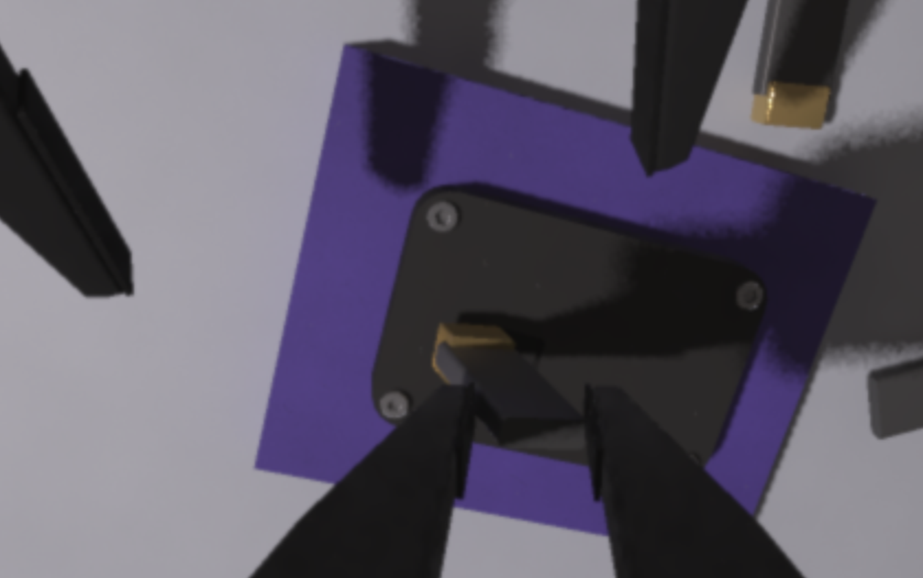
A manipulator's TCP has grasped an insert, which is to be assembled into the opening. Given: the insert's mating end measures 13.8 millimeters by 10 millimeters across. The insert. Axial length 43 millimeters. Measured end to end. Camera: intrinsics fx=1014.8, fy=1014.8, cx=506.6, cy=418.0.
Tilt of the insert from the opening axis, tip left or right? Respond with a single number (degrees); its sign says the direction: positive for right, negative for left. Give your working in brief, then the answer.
Tip at (465, 346)
30 mm back along its center line: (517, 403)
If it were straight, that would be at (481, 395)
The difference has a component of 30.7 px right
At about 5.41 px/mm, that's 30.7 / 5.41 = 5.7 mm
Its rear end leans asin(5.7 / 30) = 11° that way, so its tip points left
Answer: -11
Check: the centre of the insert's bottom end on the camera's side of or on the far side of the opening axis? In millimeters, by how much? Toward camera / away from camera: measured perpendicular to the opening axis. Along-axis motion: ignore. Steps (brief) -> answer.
Tip at (465, 346), opening at (505, 356)
Gap along the axis ≈ 4.7 mm
Pushed straight in, it lands at (463, 339)
Its miss has a component of 30.7 px towards the camera
Scale that way ≈ 4.38 px/mm
Offset = 30.7 / 4.38 = 7.0 mm
Answer: 7.0 mm to the camera's side
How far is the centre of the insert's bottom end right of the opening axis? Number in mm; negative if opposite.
-7.1
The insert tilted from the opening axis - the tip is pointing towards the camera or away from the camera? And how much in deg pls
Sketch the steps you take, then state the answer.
Tip at (465, 346)
30 mm back along its center line: (517, 403)
If it were straight, that would be at (481, 395)
The difference has a component of 21.3 px away from the camera
At about 5.02 px/mm, that's 21.3 / 5.02 = 4.2 mm
Its rear end leans asin(4.2 / 30) = 8° that way, so its tip points towards the camera
Answer: 8° towards
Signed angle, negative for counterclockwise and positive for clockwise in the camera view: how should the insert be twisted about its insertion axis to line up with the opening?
5°
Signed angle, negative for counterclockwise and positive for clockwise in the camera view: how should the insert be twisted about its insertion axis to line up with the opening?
5°
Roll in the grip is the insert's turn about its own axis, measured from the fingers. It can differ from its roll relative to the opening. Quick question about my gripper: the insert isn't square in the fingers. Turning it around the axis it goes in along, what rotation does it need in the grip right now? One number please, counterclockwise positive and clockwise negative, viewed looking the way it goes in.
13°
